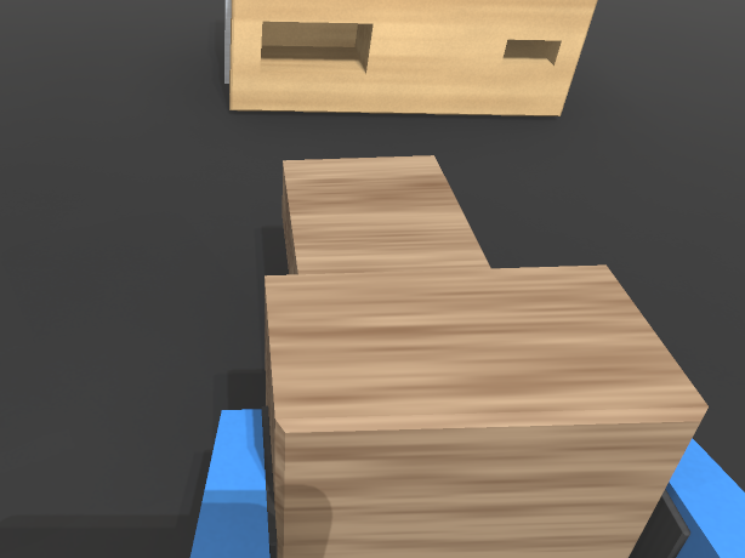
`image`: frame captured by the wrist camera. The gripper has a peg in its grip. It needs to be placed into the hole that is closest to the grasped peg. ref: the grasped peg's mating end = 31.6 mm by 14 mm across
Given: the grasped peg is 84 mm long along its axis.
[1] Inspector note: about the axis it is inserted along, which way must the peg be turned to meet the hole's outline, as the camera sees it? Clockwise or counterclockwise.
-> clockwise
